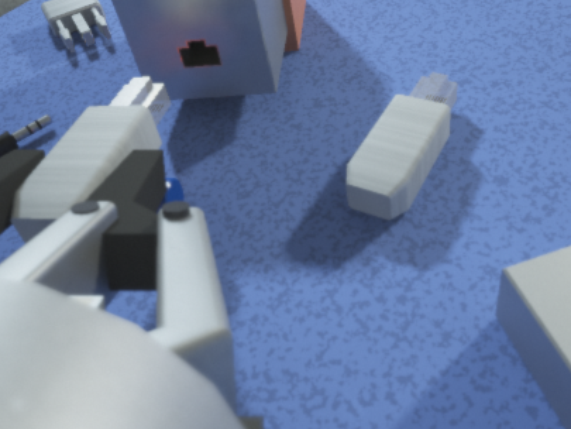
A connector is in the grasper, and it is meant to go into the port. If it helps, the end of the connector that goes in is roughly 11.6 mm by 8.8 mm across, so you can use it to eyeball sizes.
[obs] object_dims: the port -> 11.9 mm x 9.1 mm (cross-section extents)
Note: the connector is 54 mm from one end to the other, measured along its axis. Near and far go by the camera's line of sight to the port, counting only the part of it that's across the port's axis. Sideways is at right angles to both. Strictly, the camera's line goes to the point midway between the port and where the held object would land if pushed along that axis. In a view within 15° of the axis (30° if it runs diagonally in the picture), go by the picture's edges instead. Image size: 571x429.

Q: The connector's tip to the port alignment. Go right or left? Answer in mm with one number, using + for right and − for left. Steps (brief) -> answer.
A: Tip at (148, 94), port at (200, 56)
Gap along the axis ≈ 24.4 mm
Pushed straight in, it lands at (170, 46)
Its miss has a component of 31.8 px left
Scale that way ≈ 3.37 px/mm
Offset = 31.8 / 3.37 = 9.4 mm
Answer: 9.4
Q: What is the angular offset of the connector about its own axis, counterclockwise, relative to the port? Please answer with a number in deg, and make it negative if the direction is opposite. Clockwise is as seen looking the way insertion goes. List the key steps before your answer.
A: Across its tip, its midline runs from (143, 80) to (153, 107)
Matched to the port, that would run from (144, 80) to (153, 107)
So it's rolled about 2° counterclockwise
Answer: 2
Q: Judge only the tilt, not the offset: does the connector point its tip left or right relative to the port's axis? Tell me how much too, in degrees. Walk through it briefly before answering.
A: Tip at (148, 94)
30 mm back along its center line: (98, 162)
If it were straight, that would be at (115, 169)
The difference has a component of 18.5 px left
At about 4.42 px/mm, that's 18.5 / 4.42 = 4.2 mm
Its rear end leans asin(4.2 / 30) = 8° that way, so its tip points right
Answer: Right, 8°
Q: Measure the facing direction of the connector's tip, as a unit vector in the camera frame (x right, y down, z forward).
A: [0.18, -0.62, 0.76]
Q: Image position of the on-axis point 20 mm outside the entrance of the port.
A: (186, 95)
